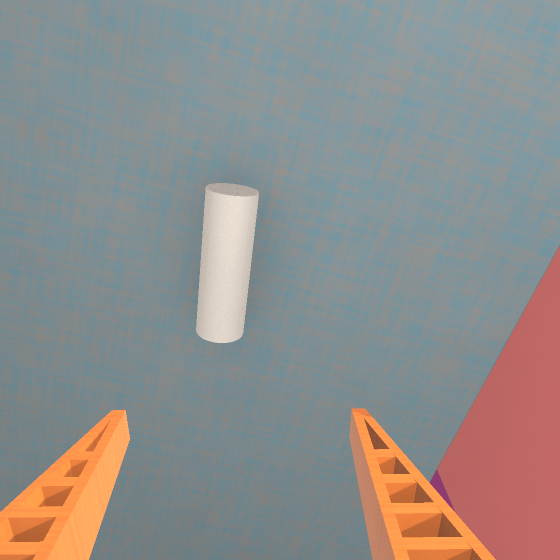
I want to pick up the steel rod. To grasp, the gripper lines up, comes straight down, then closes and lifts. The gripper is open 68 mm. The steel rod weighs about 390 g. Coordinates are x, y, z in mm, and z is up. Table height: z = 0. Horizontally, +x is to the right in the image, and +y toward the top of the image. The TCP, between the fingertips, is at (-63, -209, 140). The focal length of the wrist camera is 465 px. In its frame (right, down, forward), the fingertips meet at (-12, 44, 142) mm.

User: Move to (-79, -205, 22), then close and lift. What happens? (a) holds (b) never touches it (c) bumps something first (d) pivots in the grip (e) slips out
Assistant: e

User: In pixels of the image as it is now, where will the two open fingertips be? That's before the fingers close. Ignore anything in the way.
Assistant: (158, 269) and (286, 269)

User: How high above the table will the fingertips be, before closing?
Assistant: 22 mm
